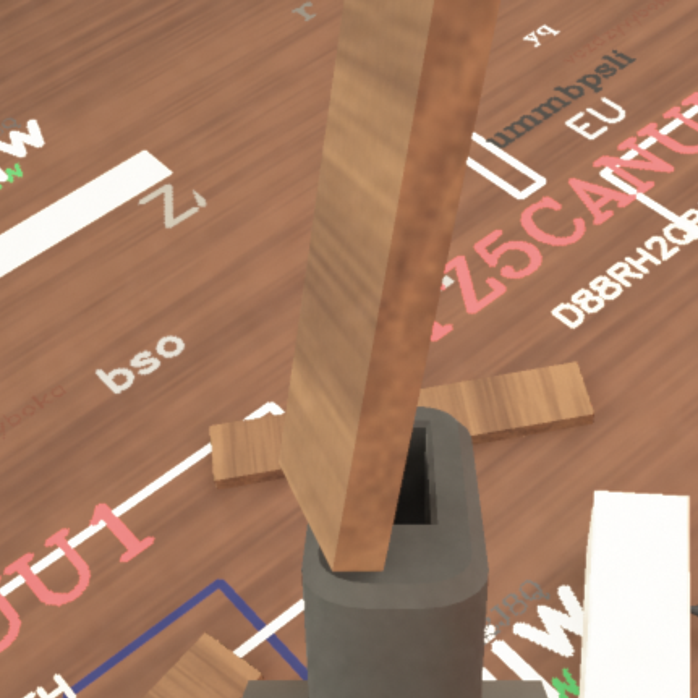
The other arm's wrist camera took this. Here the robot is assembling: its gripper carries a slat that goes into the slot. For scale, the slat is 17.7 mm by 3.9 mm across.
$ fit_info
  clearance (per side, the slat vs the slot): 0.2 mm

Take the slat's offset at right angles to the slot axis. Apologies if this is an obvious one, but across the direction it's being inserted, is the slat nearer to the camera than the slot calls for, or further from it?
nearer
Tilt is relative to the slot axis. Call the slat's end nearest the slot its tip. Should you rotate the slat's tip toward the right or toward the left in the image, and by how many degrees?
Toward the right, 11°
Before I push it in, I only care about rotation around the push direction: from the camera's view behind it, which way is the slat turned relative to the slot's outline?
Counterclockwise
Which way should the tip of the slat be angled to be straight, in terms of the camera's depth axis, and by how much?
Away from the camera, 3°
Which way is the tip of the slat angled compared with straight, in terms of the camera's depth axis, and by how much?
Toward the camera, 3°
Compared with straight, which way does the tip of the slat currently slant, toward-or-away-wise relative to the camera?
Toward the camera
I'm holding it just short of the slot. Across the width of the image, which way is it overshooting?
To the left.
